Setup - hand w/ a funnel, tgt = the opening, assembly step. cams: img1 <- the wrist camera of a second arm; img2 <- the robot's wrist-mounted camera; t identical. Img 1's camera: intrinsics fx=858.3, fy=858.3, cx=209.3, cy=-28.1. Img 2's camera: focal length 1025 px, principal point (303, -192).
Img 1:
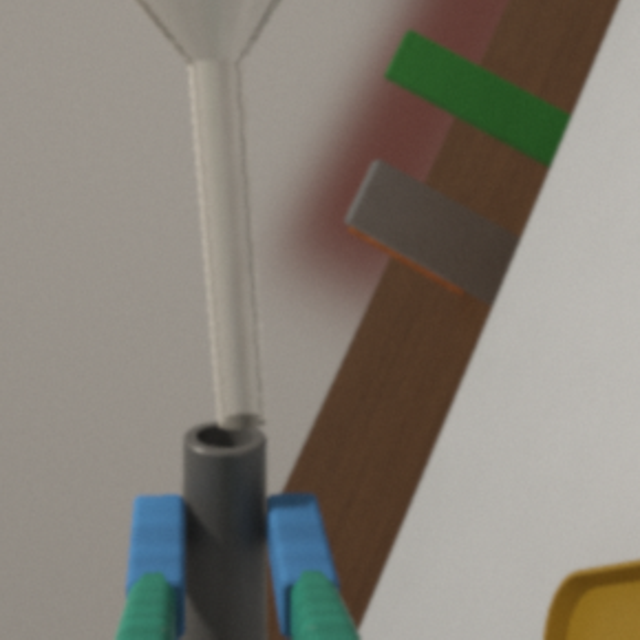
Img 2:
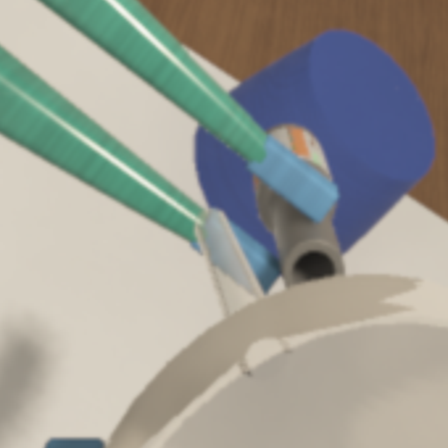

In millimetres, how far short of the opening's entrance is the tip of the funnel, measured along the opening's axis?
11.7 mm

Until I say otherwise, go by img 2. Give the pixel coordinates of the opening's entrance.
(313, 272)

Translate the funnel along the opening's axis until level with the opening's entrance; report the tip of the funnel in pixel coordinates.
(210, 203)

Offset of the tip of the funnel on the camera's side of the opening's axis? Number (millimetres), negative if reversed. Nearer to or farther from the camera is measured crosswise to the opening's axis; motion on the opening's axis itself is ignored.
18.9

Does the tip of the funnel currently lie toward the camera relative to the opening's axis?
Yes

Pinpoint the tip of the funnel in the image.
(210, 224)

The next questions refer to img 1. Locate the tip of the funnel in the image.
(243, 423)

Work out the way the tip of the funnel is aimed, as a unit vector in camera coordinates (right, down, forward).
[0.07, 0.95, -0.29]

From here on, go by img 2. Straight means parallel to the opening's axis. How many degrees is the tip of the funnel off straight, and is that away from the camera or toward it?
4°, toward the camera

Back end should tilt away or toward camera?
toward

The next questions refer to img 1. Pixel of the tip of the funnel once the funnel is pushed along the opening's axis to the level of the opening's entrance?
(243, 517)

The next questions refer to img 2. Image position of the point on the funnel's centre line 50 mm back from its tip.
(266, 360)

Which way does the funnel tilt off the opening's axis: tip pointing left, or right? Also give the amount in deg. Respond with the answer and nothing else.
Left, 9°

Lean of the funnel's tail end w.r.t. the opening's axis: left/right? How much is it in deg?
Right, 9°

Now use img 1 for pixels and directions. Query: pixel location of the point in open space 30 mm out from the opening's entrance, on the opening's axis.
(225, 248)

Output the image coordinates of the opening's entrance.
(224, 436)

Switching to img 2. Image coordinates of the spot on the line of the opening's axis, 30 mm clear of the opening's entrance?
(330, 343)

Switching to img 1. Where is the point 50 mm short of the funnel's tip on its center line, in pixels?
(216, 62)

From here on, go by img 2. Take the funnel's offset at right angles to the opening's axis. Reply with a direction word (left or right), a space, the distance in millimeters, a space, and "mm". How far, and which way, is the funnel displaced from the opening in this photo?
left 20.2 mm

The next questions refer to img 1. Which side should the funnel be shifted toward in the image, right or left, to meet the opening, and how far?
Left, 2.7 mm

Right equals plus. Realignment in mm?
-2.7 mm
